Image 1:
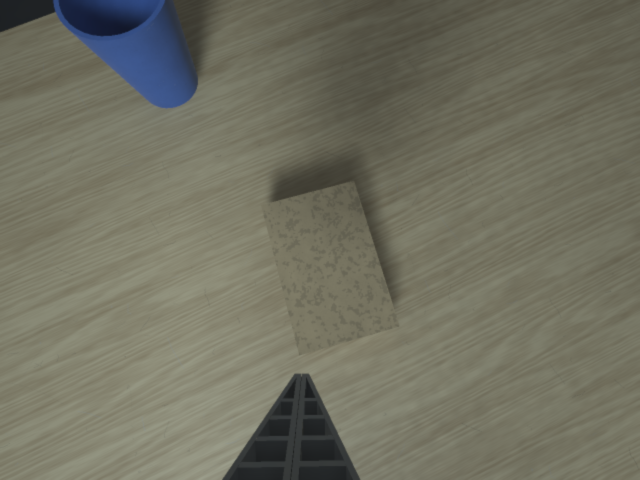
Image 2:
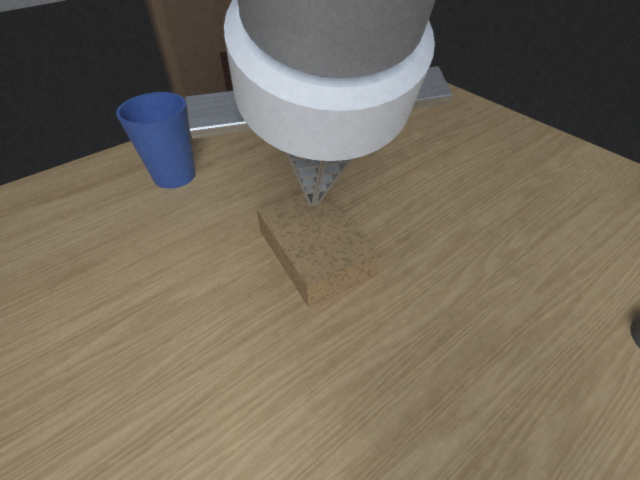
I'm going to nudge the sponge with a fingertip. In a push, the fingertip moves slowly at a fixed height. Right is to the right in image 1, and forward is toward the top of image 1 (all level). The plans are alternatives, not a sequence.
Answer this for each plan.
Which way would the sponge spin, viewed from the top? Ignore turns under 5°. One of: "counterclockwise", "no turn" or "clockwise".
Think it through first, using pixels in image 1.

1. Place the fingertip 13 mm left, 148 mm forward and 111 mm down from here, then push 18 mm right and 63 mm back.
Center of mass: (327, 266)
Path: (294, 156) to (316, 235)
Looking along the push, its line passes 1 mm right of the center of mass.
That leaves almost no lever to turn it.
Answer: no turn

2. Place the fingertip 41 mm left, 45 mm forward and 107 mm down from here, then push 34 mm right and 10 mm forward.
Center of mass: (327, 266)
Path: (253, 287) to (301, 274)
The line of the push goes through the center of mass.
That leaves almost no lever to turn it.
Answer: no turn

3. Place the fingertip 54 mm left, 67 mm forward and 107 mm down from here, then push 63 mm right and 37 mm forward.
Center of mass: (327, 266)
Path: (235, 258) to (322, 209)
Looking along the push, its line passes 40 mm left of the center of mass.
Pushing on the left turns it clockwise.
Answer: clockwise

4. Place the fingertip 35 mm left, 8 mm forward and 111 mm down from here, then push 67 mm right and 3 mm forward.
Center of mass: (327, 266)
Path: (260, 341) to (356, 337)
Looking along the push, its line passes 50 mm right of the center of mass.
Pushing on the right turns it counterclockwise.
Answer: counterclockwise

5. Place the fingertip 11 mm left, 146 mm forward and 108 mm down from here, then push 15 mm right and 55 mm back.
Center of mass: (327, 266)
Path: (296, 158) to (315, 226)
The line of the push goes through the center of mass.
That leaves almost no lever to turn it.
Answer: no turn

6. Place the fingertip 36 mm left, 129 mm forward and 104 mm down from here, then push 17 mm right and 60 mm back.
Center of mass: (327, 266)
Path: (263, 176) to (284, 254)
Looking along the push, its line passes 28 mm right of the center of mass.
Pushing on the right turns it counterclockwise.
Answer: counterclockwise

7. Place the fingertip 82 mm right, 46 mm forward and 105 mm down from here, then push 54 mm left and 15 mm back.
Center of mass: (327, 266)
Path: (425, 287) to (349, 308)
Looking along the push, its line passes 33 mm left of the center of mass.
Pushing on the left turns it clockwise.
Answer: clockwise

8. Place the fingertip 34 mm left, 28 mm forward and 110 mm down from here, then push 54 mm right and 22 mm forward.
Center of mass: (327, 266)
Path: (263, 311) to (338, 280)
Looking along the push, its line passes 12 mm right of the center of mass.
Pushing on the right turns it counterclockwise.
Answer: counterclockwise
